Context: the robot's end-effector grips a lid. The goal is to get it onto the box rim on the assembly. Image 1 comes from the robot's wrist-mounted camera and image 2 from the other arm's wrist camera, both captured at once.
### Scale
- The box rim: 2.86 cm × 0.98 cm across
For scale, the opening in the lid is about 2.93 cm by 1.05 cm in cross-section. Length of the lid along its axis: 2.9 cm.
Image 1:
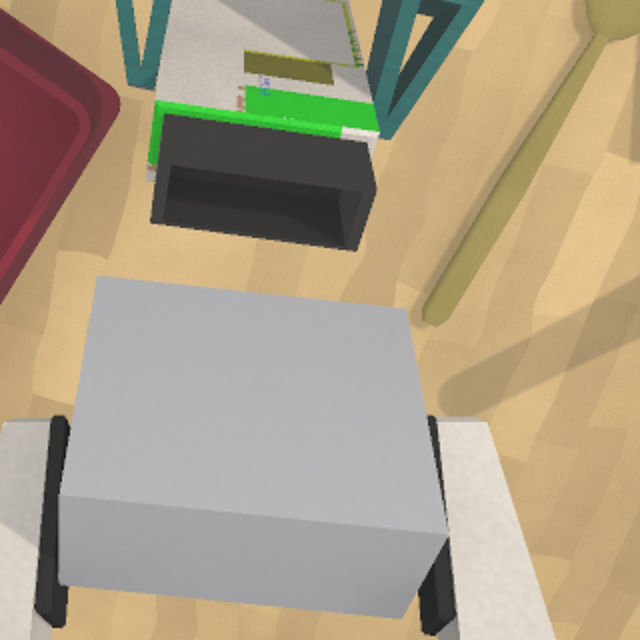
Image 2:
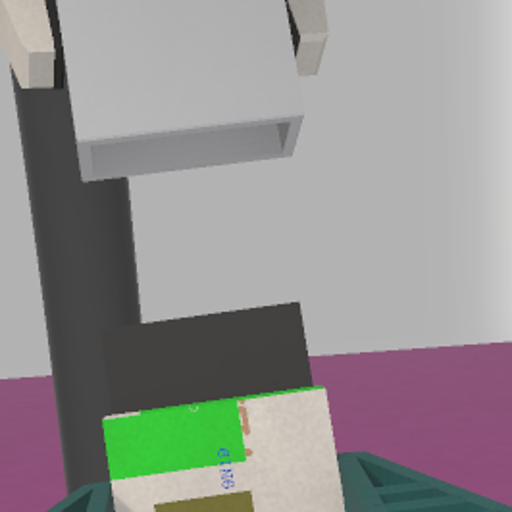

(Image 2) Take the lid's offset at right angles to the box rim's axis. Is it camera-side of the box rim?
No.
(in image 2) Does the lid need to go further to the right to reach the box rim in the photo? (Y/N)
N
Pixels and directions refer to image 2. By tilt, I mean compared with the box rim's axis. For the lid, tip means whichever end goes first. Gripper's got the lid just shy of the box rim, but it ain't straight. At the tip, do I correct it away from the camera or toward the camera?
Away
